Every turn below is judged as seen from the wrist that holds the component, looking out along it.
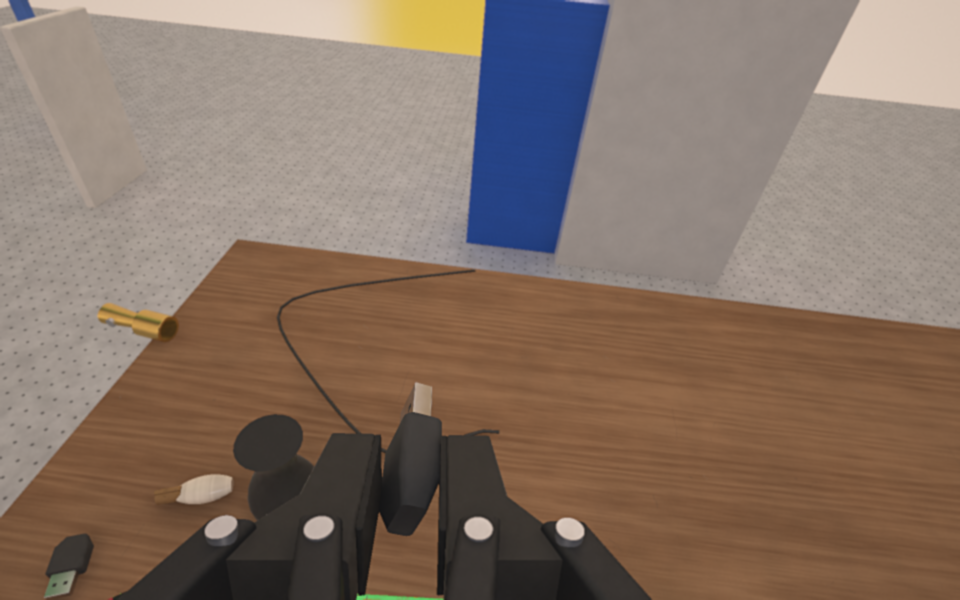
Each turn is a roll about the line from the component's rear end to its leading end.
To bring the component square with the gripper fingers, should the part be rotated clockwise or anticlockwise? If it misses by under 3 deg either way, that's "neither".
anticlockwise
